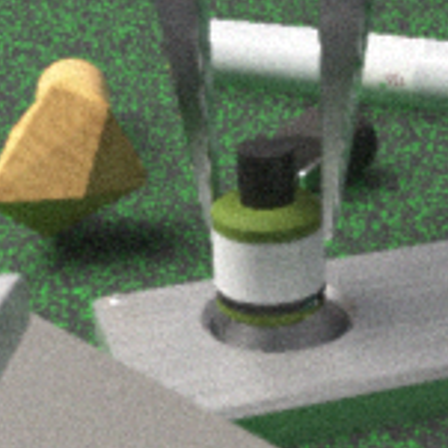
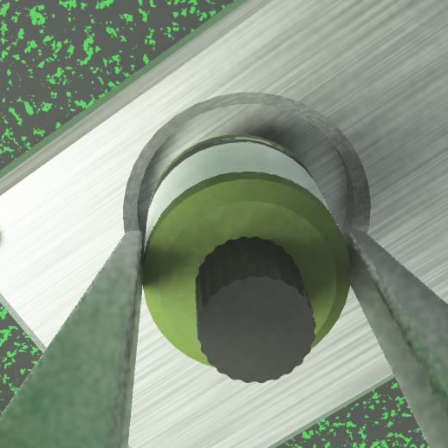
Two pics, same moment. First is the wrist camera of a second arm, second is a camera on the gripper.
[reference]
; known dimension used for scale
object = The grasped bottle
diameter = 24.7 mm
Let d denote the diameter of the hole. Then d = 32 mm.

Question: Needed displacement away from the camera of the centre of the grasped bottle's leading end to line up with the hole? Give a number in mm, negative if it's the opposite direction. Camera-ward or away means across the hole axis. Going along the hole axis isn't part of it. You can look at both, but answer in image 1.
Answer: -1.1
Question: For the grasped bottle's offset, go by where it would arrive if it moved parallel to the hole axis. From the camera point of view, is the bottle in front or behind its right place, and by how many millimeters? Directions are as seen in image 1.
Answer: Behind, 1.1 mm
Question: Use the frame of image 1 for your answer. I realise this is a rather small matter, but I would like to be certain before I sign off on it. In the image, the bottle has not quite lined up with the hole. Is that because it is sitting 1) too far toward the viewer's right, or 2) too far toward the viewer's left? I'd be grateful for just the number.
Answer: 2
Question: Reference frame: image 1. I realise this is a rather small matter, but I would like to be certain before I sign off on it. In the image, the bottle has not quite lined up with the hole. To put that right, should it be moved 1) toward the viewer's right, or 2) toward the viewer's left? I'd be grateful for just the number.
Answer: 1
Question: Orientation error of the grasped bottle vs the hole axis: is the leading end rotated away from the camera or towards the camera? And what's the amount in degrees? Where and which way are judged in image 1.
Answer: 0°
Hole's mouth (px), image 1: [279, 313]
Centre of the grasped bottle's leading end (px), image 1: [271, 306]
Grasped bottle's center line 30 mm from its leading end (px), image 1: [266, 183]
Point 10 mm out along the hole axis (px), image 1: [277, 274]
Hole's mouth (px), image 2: [246, 216]
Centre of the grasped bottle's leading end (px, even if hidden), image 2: [234, 215]
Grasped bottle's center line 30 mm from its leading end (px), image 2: [250, 299]
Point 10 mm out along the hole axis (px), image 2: [252, 239]
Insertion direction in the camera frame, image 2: [0.01, -0.36, 0.93]
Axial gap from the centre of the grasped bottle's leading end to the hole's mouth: 1.4 mm
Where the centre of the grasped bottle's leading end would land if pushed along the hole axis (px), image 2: [233, 212]
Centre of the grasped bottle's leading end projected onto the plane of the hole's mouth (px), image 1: [271, 311]
